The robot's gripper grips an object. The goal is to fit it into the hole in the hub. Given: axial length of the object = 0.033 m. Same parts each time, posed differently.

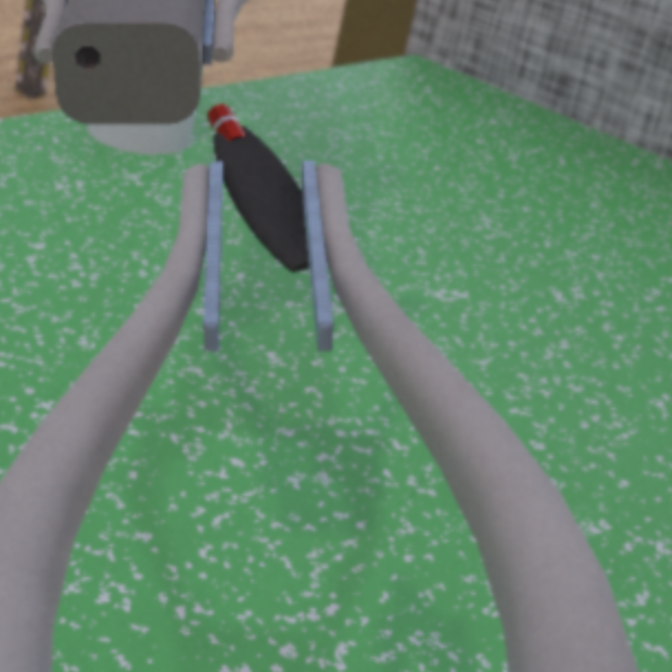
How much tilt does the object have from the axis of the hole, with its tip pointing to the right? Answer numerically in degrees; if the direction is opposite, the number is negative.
-27
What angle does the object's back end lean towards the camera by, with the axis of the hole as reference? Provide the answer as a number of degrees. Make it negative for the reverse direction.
-15
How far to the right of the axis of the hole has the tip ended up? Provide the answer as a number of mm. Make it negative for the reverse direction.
23.3
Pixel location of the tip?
(217,112)
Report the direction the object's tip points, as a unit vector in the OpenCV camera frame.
[-0.40, -0.66, 0.63]

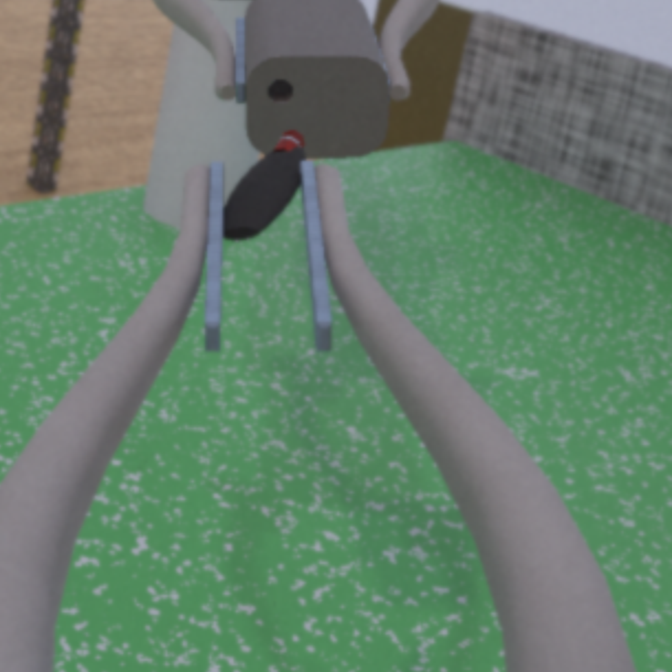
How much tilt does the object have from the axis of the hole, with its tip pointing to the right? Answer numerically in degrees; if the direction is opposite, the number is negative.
15
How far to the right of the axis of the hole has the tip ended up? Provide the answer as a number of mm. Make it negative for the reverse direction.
1.4
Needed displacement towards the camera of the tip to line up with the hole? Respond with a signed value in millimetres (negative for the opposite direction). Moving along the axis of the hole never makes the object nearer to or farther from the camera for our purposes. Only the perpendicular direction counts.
0.5
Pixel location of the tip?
(293,140)
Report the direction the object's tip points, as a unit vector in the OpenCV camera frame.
[0.27, -0.36, 0.89]

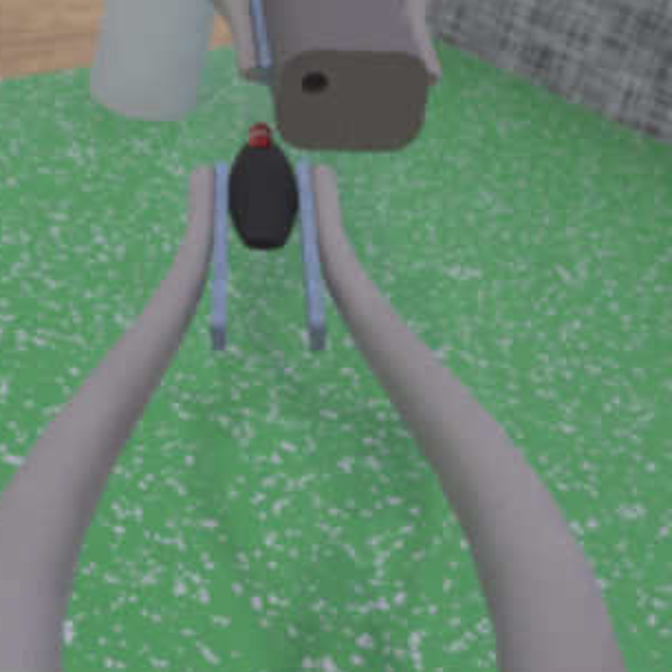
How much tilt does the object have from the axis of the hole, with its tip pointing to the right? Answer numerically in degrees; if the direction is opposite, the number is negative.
2
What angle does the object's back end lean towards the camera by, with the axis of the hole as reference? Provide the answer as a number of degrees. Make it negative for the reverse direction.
3
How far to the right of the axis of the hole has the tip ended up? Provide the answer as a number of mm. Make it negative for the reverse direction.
-10.6
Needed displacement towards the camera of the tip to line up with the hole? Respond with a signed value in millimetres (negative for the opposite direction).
2.1
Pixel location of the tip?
(260,132)
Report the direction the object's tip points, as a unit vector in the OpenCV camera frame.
[0.00, -0.45, 0.89]
